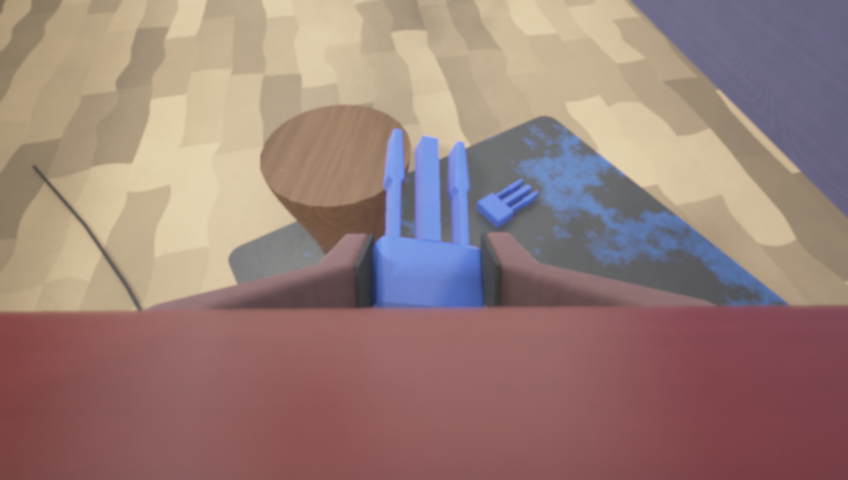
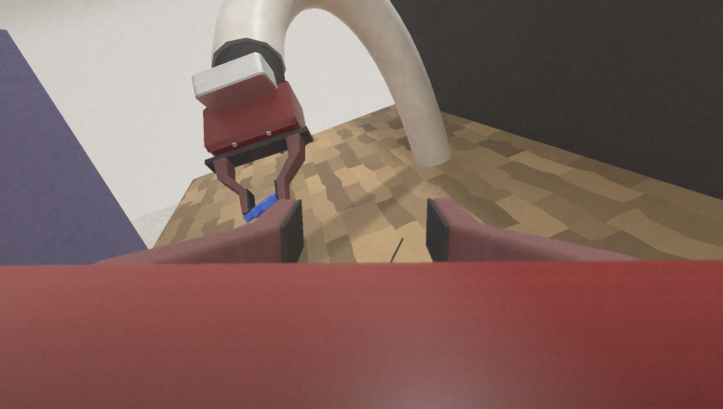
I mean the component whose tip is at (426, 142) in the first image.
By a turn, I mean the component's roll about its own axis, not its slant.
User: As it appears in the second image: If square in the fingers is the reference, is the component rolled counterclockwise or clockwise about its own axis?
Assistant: Counterclockwise

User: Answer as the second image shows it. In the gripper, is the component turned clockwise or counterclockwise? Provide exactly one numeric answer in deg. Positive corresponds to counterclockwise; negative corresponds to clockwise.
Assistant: +19

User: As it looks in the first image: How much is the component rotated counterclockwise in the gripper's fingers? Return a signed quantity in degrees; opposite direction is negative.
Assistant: -19

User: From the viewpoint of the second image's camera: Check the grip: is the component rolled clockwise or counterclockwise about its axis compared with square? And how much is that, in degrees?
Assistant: 19° counterclockwise
